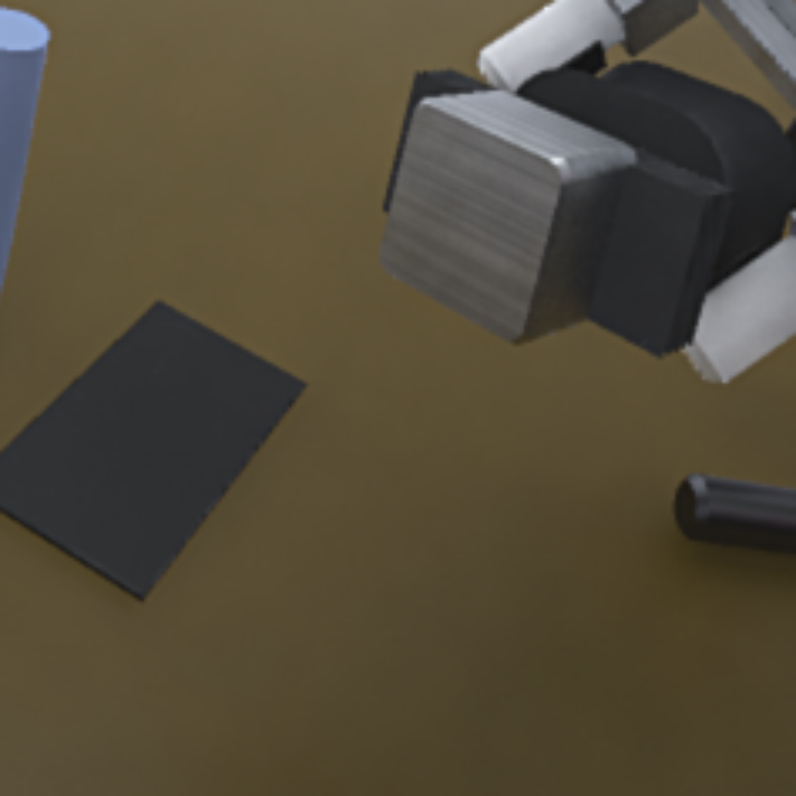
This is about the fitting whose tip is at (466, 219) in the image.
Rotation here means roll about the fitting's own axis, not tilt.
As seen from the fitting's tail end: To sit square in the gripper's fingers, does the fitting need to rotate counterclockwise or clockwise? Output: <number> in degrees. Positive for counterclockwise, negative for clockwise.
29

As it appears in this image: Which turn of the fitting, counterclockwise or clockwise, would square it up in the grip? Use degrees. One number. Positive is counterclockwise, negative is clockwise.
-29
